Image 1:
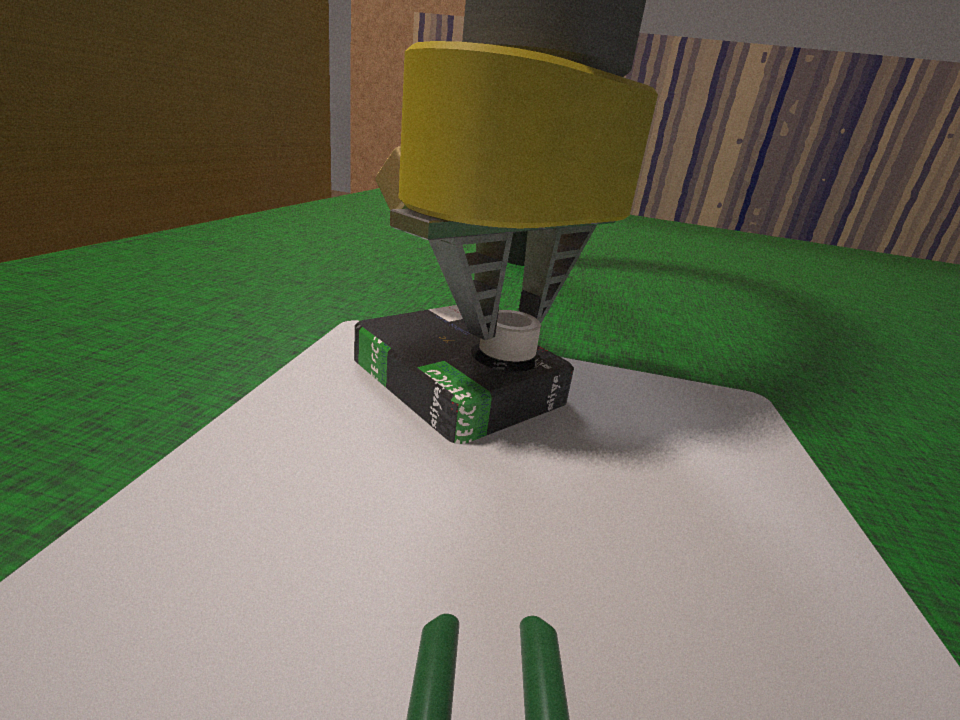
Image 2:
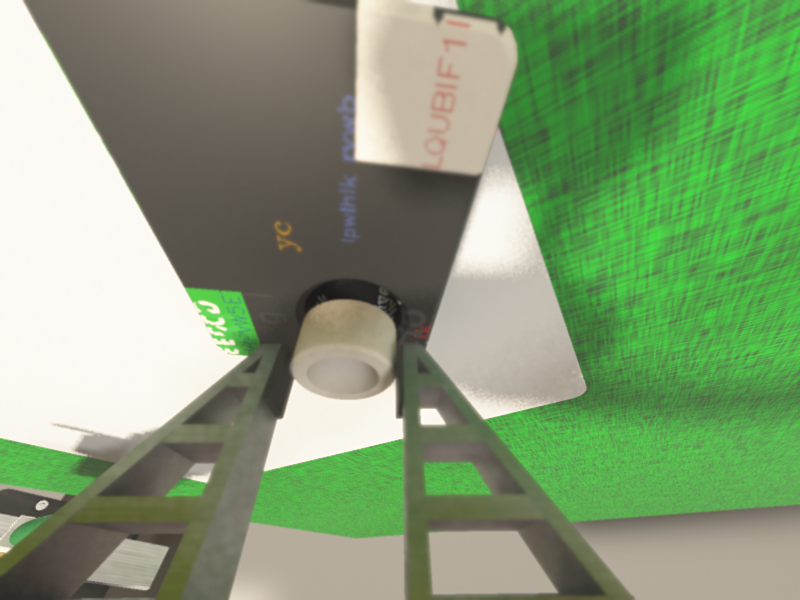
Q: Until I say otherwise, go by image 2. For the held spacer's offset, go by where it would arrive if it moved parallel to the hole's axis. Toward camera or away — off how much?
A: 1 mm away from the camera.
